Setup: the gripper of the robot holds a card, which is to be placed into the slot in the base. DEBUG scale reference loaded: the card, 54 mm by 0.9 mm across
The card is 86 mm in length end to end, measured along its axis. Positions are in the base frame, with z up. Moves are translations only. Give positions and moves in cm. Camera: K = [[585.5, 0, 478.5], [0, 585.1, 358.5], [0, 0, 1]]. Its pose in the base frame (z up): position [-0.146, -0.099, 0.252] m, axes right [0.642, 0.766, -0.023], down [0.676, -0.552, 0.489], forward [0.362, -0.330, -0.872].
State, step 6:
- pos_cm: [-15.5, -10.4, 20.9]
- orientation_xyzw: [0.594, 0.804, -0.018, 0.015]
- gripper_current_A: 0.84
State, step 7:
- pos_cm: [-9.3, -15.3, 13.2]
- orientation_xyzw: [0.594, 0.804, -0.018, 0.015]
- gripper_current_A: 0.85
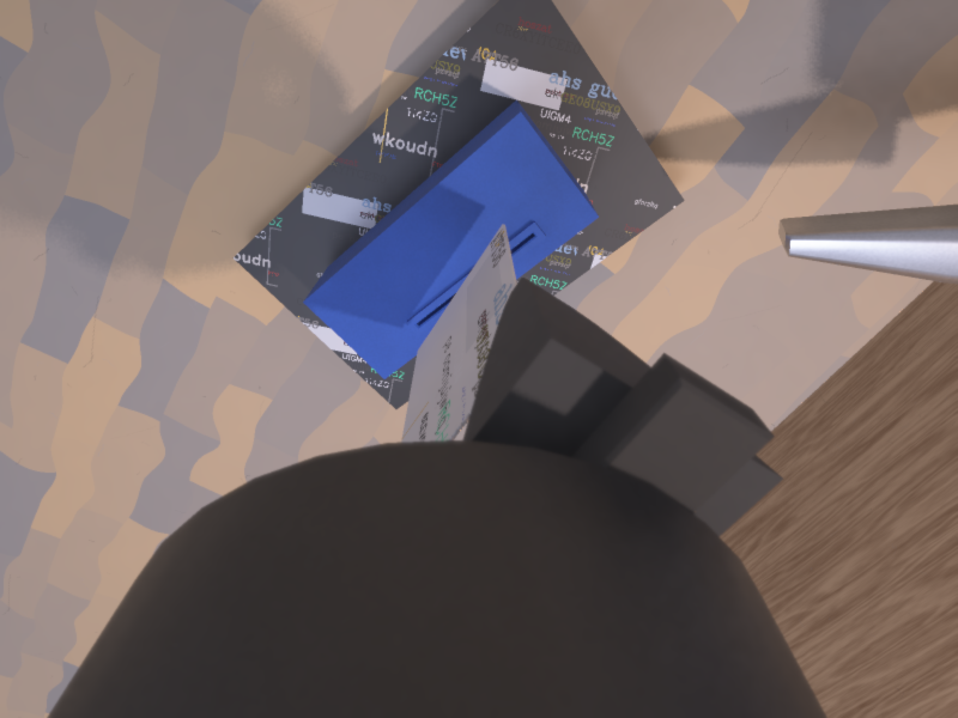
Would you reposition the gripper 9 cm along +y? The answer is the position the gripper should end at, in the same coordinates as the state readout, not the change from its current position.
[-9.3, -6.3, 13.2]

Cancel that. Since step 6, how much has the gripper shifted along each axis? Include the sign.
[6.2, -4.9, -7.7]

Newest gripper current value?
0.85 A
